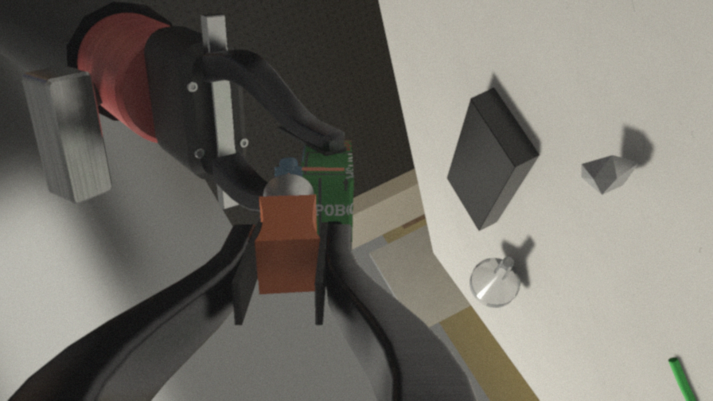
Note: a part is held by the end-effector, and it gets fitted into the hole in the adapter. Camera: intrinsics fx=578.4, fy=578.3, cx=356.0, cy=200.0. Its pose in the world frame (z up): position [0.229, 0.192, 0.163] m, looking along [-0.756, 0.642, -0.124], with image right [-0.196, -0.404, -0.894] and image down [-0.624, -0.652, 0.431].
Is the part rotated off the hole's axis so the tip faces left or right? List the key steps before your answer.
Tip at [288, 162]
50 mm back along its center line: [288, 239]
If it were straight, that would be at [274, 240]
The difference has a component of 14.7 px right
At about 3.98 px/mm, that's 14.7 / 3.98 = 3.7 mm
Its rear end leans asin(3.7 / 50) = 4° that way, so its tip points left
So: Left

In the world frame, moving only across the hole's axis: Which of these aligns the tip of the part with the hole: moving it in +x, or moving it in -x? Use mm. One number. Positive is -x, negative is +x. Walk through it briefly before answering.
Move right ≈ 17.1 mm, along [-0.31, -0.41, -0.86]
Move away from the camera ≈ 22.7 mm, along [-0.87, -0.25, 0.43]
x: 17.1 × -0.31 + 22.7 × -0.87 = -25.0 mm
So: 25.0

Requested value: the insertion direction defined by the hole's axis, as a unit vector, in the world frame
[-0.39, 0.88, -0.28]

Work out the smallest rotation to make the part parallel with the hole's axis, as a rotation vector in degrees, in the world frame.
[-4, -1, 1]

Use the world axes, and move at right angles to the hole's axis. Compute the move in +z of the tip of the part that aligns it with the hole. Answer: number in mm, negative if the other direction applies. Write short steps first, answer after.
Move right ≈ 17.1 mm, along [-0.31, -0.41, -0.86]
Move away from the camera ≈ 22.7 mm, along [-0.87, -0.25, 0.43]
z: 17.1 × -0.86 + 22.7 × 0.43 = -4.9 mm
So: -4.9

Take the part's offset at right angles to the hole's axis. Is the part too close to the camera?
Yes.

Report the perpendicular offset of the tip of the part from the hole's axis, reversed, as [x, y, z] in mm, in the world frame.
[-24.9, -12.6, -5.1]
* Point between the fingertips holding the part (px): [293, 239]
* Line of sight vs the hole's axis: 29 deg
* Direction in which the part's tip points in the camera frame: [-0.11, -0.45, 0.89]
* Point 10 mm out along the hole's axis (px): [333, 240]
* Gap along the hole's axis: 0.4 mm
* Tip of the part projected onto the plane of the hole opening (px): [288, 162]
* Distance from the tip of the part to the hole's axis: 28.4 mm
